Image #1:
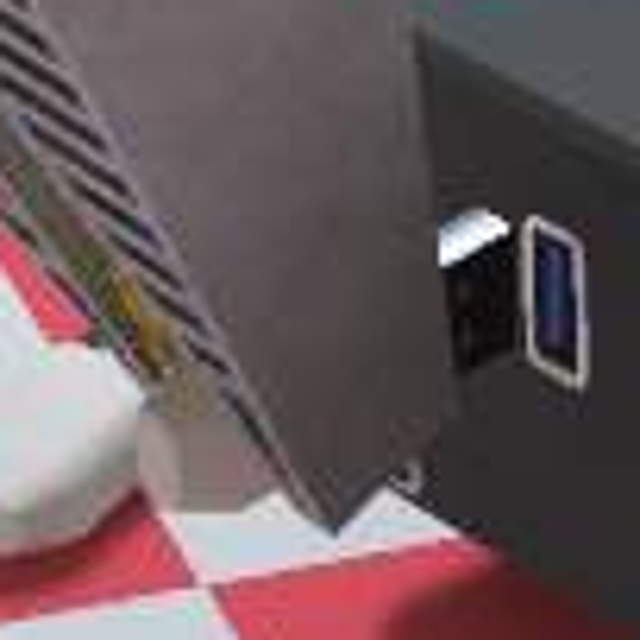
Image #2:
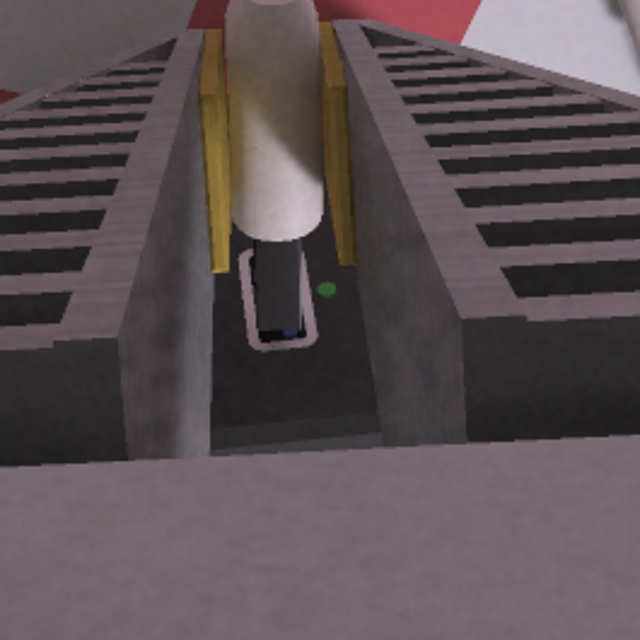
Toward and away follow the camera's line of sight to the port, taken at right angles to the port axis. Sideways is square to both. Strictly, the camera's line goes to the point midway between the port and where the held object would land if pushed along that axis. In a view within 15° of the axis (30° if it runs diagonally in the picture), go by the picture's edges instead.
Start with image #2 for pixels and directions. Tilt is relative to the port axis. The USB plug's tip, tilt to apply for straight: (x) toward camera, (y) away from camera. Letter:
y
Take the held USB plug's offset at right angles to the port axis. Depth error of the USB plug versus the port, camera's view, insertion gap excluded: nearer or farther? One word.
nearer
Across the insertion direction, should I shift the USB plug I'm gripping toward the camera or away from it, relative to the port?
I should shift it away from the camera.
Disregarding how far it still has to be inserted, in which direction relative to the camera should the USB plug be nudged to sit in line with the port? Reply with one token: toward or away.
away
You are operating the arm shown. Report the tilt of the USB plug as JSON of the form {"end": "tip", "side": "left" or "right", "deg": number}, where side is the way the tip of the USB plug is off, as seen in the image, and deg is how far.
{"end": "tip", "side": "left", "deg": 2.4}
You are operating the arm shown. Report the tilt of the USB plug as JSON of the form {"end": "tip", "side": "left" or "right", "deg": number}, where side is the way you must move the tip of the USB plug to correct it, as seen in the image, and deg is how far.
{"end": "tip", "side": "right", "deg": 2.4}
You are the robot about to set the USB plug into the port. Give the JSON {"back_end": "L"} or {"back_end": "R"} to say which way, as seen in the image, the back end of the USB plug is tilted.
{"back_end": "R"}
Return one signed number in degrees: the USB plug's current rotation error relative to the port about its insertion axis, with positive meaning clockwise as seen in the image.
3.6
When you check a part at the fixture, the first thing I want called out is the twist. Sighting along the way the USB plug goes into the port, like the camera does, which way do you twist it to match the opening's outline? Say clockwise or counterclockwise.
counterclockwise
